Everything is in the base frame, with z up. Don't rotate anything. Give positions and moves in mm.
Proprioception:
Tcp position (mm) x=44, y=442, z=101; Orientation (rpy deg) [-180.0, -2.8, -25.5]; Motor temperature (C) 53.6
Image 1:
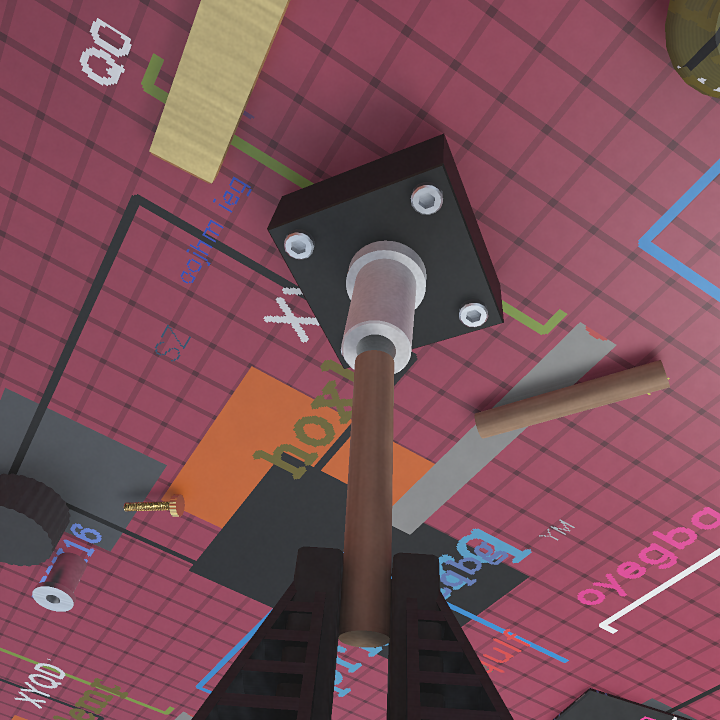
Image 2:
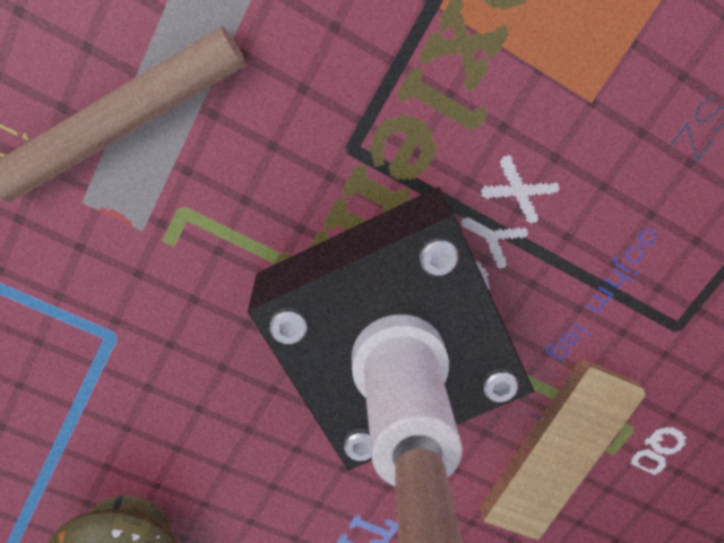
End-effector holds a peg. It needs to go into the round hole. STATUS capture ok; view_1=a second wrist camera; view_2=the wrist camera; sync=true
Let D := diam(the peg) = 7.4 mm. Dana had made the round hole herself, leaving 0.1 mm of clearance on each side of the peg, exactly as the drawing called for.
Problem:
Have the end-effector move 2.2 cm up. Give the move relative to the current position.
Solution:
x=0, y=0, z=22
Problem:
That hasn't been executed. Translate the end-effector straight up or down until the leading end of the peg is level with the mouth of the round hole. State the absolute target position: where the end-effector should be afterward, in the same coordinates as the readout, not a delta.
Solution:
x=44, y=442, z=97
